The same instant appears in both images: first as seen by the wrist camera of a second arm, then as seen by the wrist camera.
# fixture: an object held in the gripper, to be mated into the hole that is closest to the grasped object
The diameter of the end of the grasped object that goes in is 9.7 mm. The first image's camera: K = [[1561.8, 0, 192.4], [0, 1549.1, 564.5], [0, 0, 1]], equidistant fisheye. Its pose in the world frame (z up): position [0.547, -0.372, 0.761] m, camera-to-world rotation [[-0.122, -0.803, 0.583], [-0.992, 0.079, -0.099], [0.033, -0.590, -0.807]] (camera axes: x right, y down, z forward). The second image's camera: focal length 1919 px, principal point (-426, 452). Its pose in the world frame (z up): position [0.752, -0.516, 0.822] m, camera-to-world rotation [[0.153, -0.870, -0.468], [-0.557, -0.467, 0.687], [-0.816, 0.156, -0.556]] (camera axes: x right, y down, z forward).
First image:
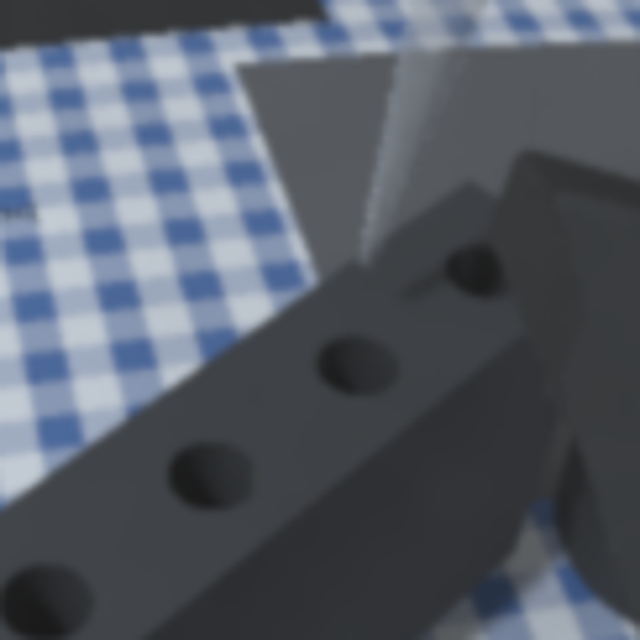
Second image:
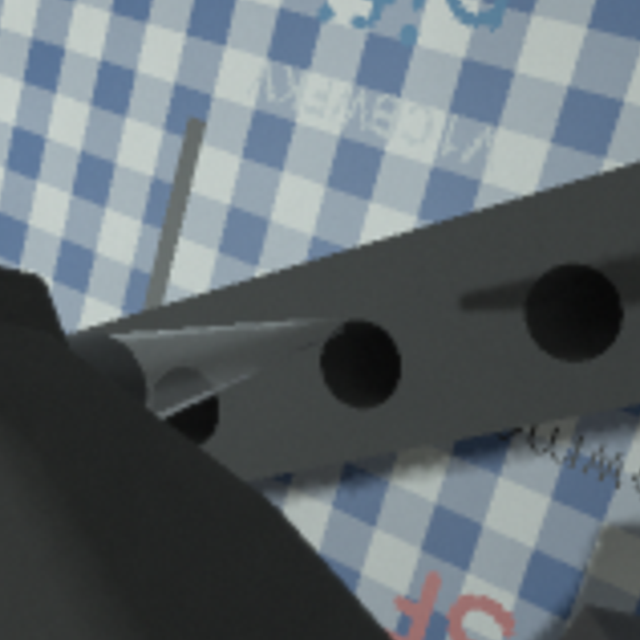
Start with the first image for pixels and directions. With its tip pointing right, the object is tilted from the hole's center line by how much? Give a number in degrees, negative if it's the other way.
-7

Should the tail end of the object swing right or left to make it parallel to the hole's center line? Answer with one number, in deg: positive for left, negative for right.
7

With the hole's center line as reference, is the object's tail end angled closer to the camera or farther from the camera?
Farther

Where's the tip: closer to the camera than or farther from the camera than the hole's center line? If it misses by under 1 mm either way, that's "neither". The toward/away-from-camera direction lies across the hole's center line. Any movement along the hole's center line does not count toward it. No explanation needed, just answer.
Farther
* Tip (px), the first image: (367, 262)
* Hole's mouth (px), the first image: (357, 365)
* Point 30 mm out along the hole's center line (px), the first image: (388, 174)
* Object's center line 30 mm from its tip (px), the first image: (432, 49)
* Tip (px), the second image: (334, 326)
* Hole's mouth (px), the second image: (360, 364)
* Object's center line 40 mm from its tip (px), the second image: (144, 376)
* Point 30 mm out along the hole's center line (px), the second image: (192, 402)
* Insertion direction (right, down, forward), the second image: [0.82, -0.16, 0.56]
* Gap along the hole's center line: 10.6 mm
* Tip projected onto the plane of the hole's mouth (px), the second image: (391, 314)
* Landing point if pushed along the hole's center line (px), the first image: (357, 325)
